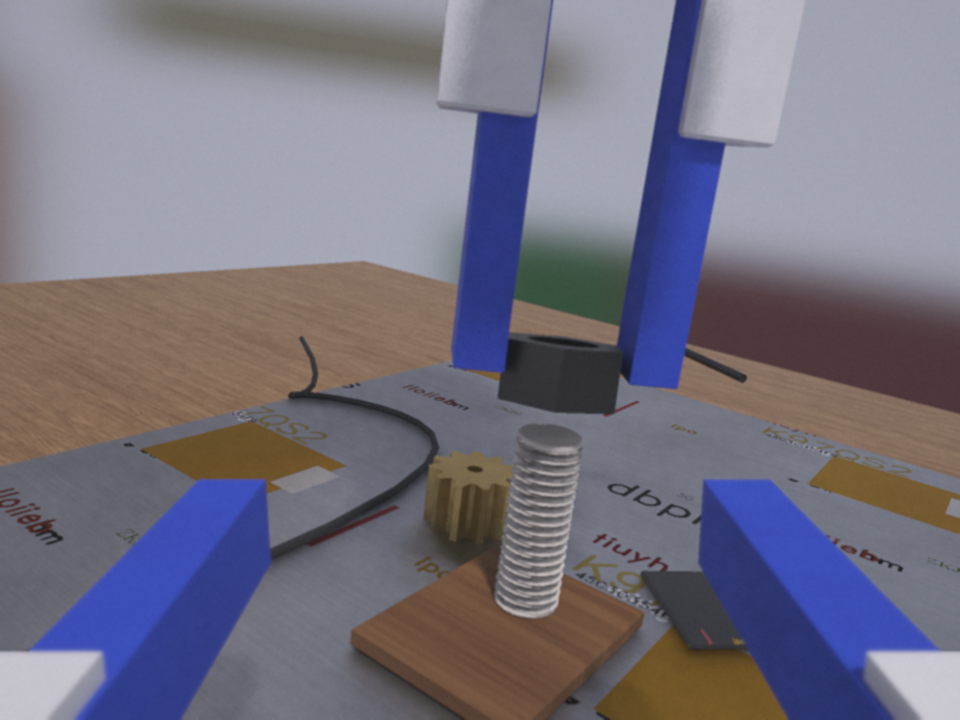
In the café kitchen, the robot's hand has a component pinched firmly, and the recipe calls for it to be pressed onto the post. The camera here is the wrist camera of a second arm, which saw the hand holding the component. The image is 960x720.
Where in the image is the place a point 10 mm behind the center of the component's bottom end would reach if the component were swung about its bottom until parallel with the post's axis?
[560, 367]
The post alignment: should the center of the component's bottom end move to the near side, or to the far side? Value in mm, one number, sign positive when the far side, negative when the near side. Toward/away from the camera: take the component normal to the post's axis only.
0.0
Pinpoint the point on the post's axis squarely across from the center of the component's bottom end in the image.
[555, 401]
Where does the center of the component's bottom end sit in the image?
[555, 401]
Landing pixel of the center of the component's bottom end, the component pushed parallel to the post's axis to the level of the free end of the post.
[550, 434]
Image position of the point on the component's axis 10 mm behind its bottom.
[560, 366]
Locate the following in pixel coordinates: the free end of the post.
[550, 434]
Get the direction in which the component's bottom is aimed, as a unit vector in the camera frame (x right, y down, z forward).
[-0.12, 0.99, 0.12]
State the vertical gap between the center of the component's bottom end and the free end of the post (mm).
10.3
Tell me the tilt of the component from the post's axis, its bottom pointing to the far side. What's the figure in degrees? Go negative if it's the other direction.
-8
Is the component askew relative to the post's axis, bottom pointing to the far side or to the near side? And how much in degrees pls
8° to the near side
